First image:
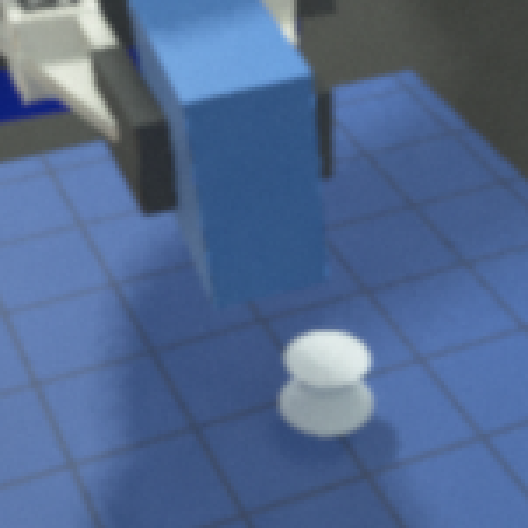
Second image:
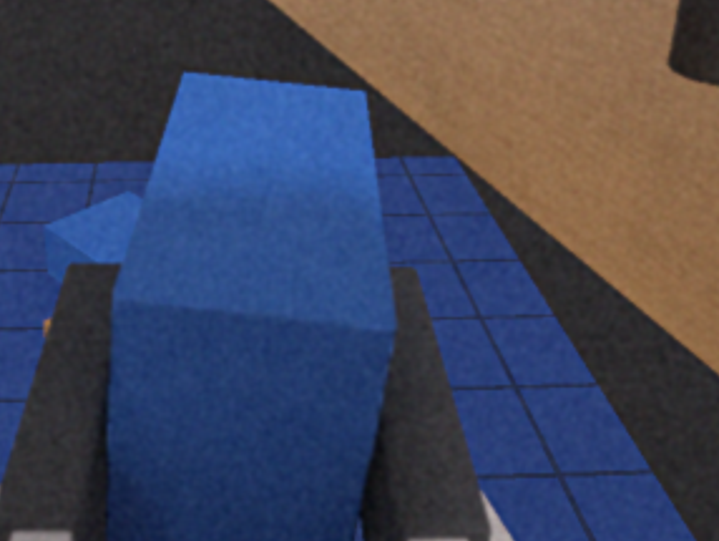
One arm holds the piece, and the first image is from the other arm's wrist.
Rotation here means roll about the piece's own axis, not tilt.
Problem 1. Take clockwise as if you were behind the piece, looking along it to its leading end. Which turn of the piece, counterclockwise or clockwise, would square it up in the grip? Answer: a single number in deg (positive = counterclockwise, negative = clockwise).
+5
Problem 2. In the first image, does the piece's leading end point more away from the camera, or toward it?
Toward
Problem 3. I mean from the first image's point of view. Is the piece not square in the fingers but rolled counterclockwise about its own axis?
Yes
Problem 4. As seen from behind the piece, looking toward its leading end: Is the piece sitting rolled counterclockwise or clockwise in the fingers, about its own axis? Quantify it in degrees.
5 degrees clockwise
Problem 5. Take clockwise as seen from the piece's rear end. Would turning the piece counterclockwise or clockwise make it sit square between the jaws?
Counterclockwise
